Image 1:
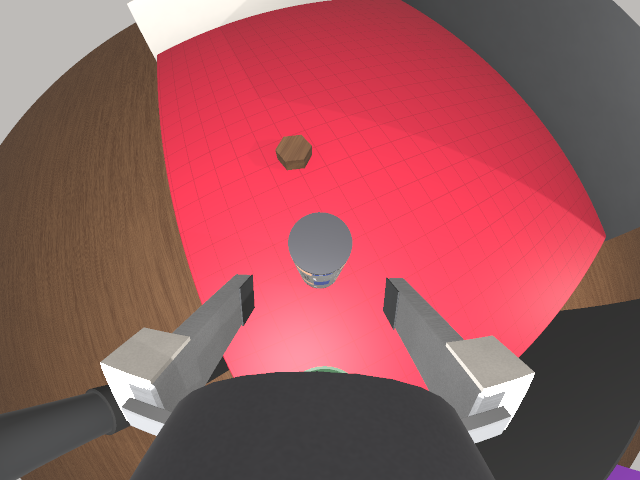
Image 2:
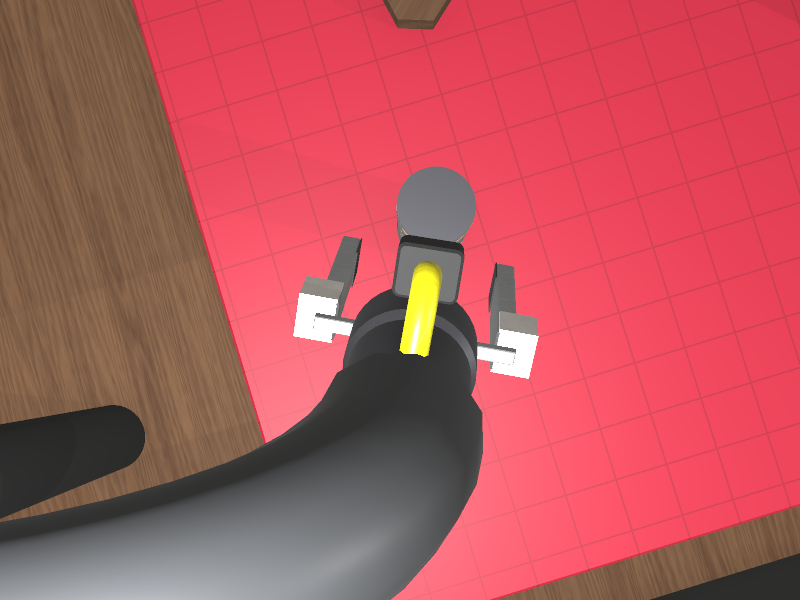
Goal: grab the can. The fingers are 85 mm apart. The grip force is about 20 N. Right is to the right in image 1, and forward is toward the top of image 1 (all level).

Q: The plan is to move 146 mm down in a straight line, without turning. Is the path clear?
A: Yes.
